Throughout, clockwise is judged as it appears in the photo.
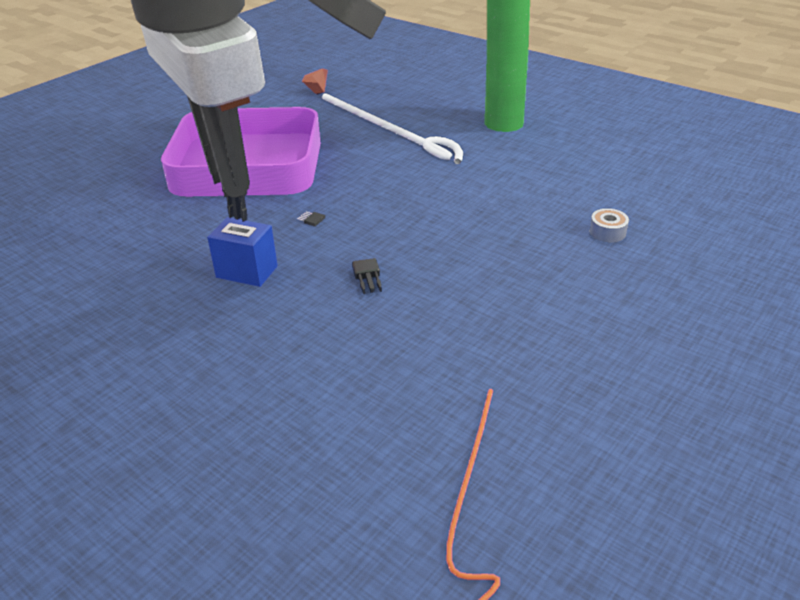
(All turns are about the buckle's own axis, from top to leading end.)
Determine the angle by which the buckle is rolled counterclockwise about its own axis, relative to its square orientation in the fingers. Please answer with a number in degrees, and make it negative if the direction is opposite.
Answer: +28

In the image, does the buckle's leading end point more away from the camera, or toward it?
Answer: away
